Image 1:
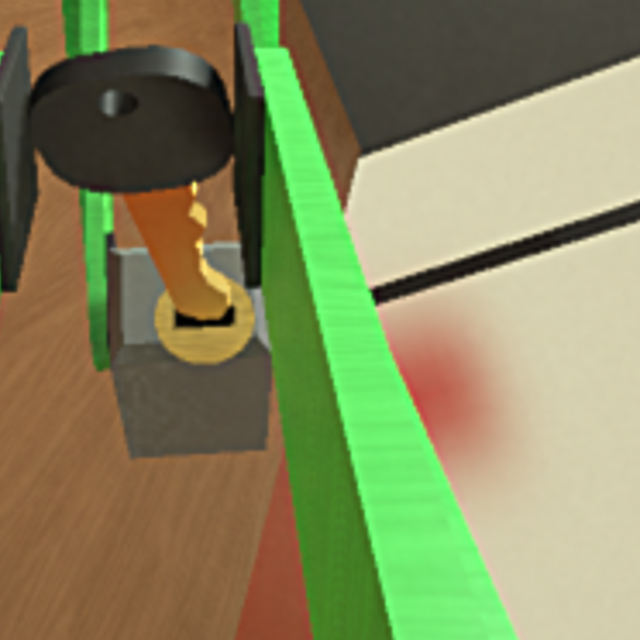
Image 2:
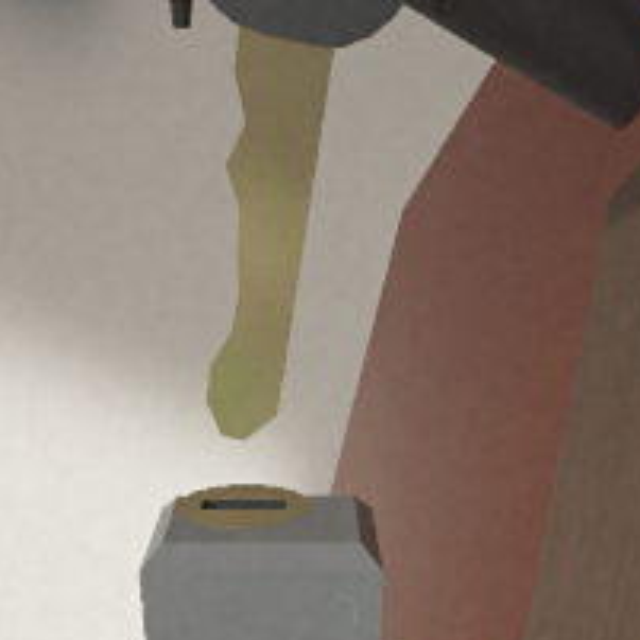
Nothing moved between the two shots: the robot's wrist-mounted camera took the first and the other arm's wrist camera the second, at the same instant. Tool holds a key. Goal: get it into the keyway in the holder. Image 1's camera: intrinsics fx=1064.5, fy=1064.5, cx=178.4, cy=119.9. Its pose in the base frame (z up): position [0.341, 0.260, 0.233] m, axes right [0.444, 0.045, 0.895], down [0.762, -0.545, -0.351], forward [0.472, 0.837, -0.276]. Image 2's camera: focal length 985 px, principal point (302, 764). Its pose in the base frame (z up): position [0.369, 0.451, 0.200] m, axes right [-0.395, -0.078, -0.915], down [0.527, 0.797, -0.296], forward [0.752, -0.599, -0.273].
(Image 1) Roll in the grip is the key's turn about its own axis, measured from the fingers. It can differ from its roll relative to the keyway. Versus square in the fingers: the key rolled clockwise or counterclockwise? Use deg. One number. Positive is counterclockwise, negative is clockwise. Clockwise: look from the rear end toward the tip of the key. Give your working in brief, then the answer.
Across its tip, its midline runs from (202, 310) to (219, 308)
Square in the fingers, that would run from (202, 310) to (219, 309)
So it's rolled about 0°
So: 0

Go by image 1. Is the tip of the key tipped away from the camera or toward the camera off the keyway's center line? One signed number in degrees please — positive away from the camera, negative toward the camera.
0

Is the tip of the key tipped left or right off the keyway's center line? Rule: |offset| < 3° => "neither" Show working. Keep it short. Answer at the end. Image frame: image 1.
Tip at (210, 309)
50 mm back along its center line: (115, 82)
If it were straight, that would be at (203, 72)
The difference has a component of 88.7 px left
At about 10.35 px/mm, that's 88.7 / 10.35 = 8.6 mm
Its rear end leans asin(8.6 / 50) = 10° that way, so its tip points right
So: right

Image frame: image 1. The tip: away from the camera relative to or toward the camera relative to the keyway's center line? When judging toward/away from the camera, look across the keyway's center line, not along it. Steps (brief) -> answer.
Image 1: tip at (210, 309), keyway at (204, 317)
Image 2: tip at (234, 435), keyway at (243, 504)
Let g be the gap along the axis, d the offset away from image 1's camera, and s the offset to the right in image 1
s ≈ 0.9 mm
In image 1 it looks 0.9 mm out along the axis: 0.44 g + 0.9 d - 0.01 s = 0.9
In image 2 it looks 6.8 mm out along the axis: 0.95 g - 0.31 d + 0.03 s = 6.8
Solving: g = 6.4 mm, d = -2.1 mm
So: toward

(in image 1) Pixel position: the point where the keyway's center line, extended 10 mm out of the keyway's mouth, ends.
(203, 283)

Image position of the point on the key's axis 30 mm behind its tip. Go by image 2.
(281, 79)

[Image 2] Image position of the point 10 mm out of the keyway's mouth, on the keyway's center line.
(240, 403)

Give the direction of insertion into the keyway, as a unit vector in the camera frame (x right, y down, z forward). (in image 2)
[0.00, 0.84, 0.54]

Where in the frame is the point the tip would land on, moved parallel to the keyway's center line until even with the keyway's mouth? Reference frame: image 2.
(236, 498)

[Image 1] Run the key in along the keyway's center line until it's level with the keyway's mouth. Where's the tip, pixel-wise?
(211, 331)
